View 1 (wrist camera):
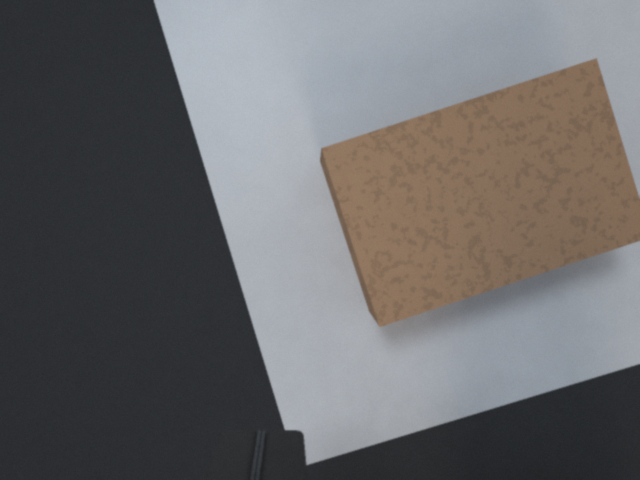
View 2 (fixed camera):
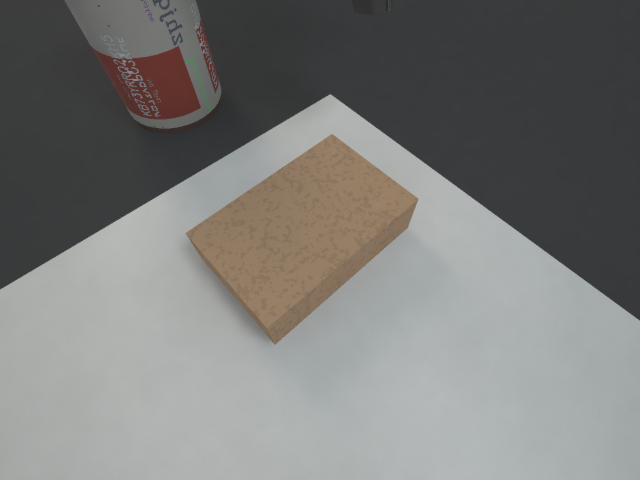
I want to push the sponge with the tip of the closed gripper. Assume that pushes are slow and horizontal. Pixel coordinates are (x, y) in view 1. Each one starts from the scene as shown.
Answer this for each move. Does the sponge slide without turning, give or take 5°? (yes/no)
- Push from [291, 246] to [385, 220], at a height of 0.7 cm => yes
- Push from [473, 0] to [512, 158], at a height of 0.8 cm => no
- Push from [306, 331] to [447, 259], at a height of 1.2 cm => no
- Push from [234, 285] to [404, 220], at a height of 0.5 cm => yes
